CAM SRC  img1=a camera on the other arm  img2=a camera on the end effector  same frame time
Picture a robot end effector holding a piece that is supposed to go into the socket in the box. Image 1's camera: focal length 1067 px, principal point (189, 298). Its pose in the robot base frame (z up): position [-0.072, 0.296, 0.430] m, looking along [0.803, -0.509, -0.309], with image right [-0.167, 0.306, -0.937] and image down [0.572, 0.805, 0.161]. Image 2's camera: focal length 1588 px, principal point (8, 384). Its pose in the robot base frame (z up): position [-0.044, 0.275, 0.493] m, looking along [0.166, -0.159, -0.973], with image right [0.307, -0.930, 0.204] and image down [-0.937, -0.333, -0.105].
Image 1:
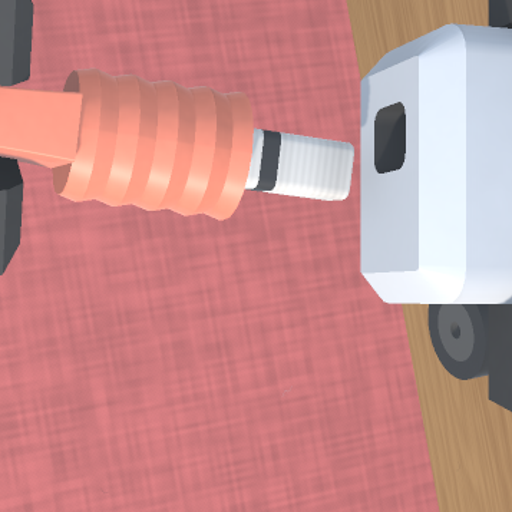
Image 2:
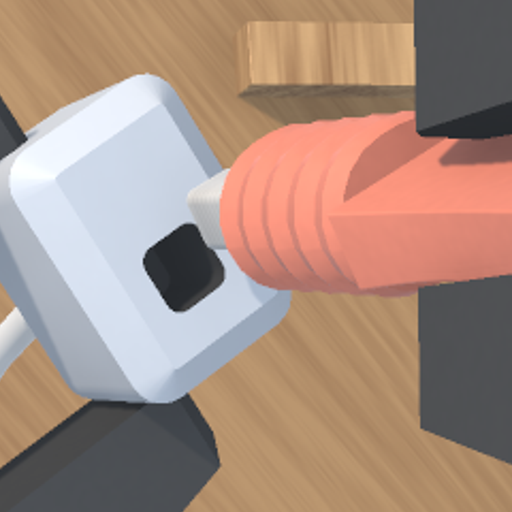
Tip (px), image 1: (340, 172)
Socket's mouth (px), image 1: (389, 138)
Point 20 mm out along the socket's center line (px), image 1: (141, 126)
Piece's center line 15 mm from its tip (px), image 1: (162, 146)
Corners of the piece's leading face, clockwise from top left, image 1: (332, 146), (356, 142), (349, 200), (325, 201)
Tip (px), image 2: (221, 208)
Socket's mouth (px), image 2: (184, 267)
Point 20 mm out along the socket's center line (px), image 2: (328, 248)
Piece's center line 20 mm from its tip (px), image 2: (393, 204)
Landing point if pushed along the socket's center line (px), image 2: (205, 212)
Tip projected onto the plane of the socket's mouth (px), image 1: (368, 173)
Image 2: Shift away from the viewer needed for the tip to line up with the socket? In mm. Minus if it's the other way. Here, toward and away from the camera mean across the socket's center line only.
-2
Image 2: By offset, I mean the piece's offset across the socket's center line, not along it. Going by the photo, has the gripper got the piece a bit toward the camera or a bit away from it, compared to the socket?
A bit away from the camera, 2 mm.
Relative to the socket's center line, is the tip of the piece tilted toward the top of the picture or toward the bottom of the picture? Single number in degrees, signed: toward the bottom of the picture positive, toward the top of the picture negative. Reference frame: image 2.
-5
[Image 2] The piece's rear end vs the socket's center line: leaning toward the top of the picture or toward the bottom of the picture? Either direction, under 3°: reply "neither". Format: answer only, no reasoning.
Down
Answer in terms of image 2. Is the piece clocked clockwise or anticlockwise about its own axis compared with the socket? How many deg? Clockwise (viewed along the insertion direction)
4° clockwise
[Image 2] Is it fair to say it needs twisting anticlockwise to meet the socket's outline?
Yes
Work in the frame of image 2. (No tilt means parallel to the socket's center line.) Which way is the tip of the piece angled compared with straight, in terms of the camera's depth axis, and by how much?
Toward the camera, 3°
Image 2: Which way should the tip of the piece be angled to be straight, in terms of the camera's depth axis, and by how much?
Away from the camera, 3°
